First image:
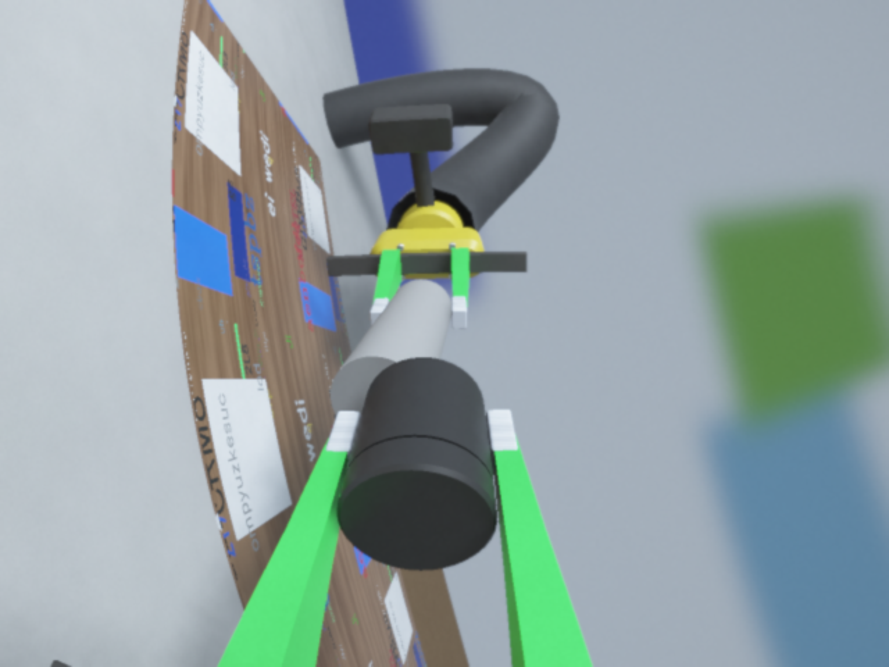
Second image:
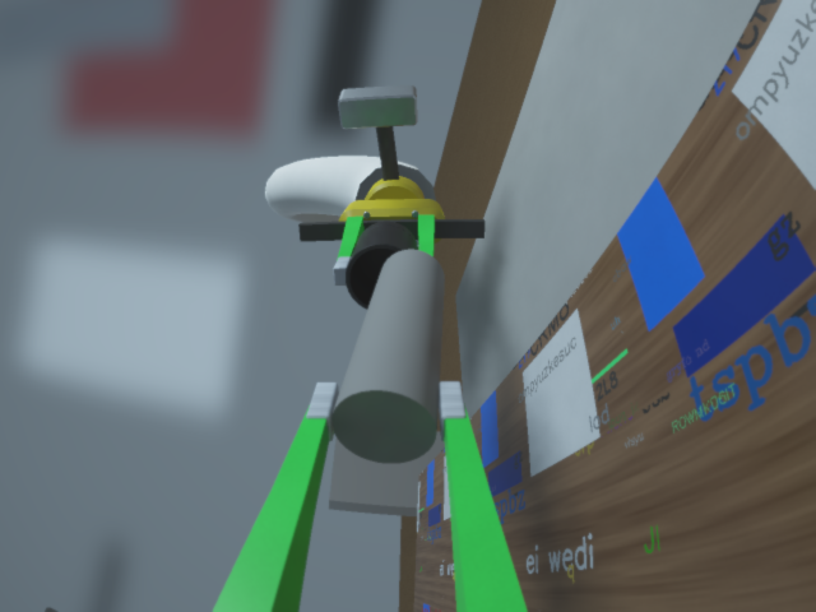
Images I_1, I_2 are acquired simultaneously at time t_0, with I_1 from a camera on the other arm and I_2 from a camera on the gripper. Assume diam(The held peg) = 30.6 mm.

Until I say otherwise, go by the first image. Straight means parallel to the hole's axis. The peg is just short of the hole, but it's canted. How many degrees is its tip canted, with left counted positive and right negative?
+6°
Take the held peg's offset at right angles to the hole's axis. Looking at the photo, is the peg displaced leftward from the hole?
Yes
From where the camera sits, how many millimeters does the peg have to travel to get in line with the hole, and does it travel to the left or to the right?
15 mm, to the right
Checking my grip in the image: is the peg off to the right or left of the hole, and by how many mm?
Left, 15 mm
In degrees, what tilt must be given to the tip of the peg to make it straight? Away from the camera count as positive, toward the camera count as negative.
+4°
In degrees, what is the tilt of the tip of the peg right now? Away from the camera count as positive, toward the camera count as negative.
-4°
